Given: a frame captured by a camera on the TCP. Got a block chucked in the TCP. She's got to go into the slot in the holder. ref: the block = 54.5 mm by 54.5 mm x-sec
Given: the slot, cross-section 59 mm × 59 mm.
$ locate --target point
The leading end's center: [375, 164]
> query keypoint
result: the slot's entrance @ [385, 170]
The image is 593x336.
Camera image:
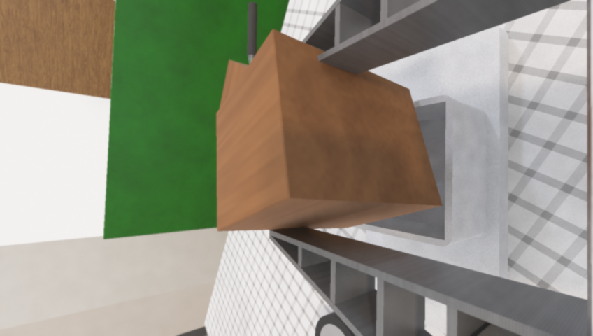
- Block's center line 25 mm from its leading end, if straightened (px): [340, 162]

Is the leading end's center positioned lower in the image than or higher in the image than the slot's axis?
Higher
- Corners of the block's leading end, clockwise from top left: [332, 138], [409, 89], [443, 205], [347, 227]
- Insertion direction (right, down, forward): [0.80, 0.03, 0.60]

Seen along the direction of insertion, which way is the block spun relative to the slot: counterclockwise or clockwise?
It's spun counterclockwise.

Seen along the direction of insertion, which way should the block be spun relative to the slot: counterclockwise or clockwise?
It should be spun clockwise.

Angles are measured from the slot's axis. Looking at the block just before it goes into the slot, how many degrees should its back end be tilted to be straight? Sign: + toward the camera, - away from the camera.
+3.2°

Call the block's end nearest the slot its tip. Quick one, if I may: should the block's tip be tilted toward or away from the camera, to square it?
Away
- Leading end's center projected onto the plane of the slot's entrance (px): [382, 165]

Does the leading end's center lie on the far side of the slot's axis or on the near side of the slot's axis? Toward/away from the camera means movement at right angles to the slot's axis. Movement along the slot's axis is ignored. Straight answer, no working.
Far side

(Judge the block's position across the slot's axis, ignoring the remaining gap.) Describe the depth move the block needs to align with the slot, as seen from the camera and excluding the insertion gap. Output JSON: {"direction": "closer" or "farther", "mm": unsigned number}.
{"direction": "closer", "mm": 2}
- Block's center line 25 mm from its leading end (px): [338, 158]

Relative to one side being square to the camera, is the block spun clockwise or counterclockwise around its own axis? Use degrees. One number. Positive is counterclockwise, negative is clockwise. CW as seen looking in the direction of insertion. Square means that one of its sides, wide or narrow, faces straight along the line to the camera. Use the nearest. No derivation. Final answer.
27.4

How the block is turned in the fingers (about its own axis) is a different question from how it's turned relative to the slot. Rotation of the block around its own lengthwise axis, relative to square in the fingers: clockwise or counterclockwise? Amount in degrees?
19.0 degrees counterclockwise

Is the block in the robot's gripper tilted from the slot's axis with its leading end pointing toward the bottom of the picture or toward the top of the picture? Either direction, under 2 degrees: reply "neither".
Down

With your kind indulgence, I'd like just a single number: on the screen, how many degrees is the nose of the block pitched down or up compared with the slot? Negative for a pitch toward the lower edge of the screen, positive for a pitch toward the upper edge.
-4.2°
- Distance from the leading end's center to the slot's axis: 3 mm
